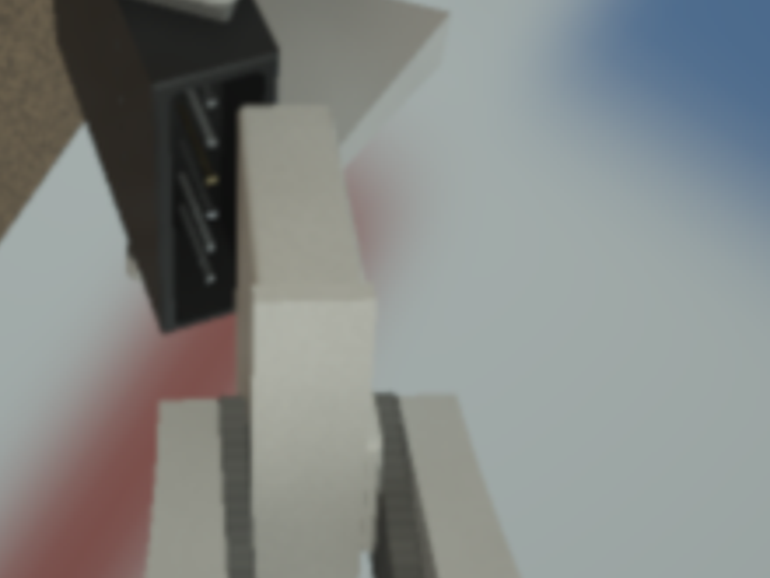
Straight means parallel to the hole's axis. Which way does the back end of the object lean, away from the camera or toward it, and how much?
Toward the camera, 23 degrees.
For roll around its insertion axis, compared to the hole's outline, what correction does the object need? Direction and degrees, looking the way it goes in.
Counterclockwise 3°
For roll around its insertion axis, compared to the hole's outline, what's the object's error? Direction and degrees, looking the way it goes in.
Clockwise 3°
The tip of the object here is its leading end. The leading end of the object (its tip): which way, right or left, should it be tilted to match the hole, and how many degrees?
Left, 11°
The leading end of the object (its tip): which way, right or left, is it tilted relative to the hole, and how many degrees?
Right, 11°
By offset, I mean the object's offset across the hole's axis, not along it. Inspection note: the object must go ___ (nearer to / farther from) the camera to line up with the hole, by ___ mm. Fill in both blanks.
Nearer to, 2.3 mm
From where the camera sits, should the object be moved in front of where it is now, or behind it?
in front
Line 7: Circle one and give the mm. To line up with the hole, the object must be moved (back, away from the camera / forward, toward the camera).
Forward, toward the camera, 2.3 mm
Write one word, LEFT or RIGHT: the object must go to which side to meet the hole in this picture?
LEFT
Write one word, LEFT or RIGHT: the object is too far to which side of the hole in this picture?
RIGHT
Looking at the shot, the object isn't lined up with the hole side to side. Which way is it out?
Right
